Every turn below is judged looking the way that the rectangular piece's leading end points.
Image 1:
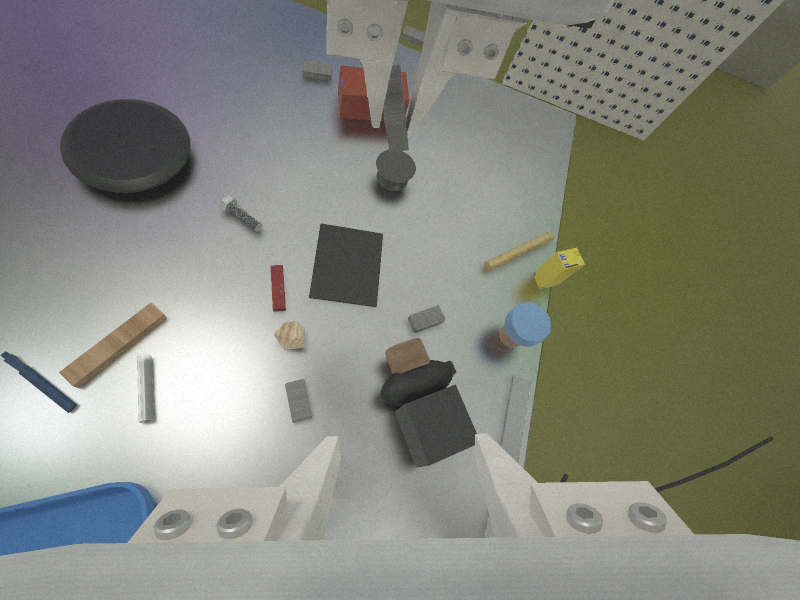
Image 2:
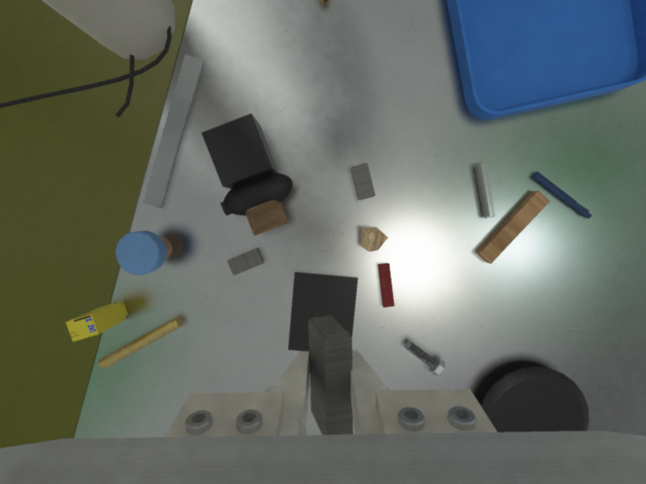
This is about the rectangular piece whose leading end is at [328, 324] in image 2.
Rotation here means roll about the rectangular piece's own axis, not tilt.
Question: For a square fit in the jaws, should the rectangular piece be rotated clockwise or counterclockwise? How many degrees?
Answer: 17.9° counterclockwise
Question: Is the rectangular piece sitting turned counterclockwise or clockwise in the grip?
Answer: clockwise
